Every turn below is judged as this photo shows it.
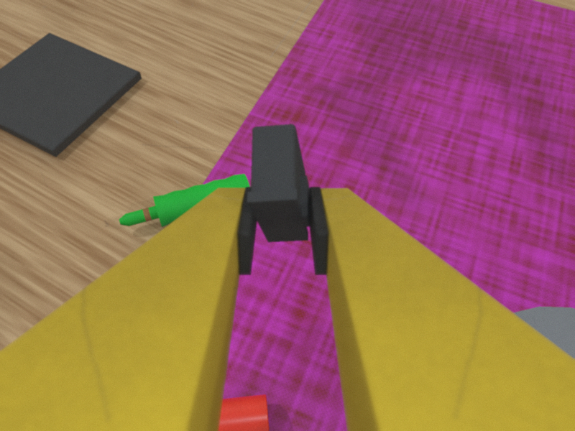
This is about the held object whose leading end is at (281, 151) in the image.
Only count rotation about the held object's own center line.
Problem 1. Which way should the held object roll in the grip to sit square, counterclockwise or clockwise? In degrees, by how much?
Clockwise, 8 degrees
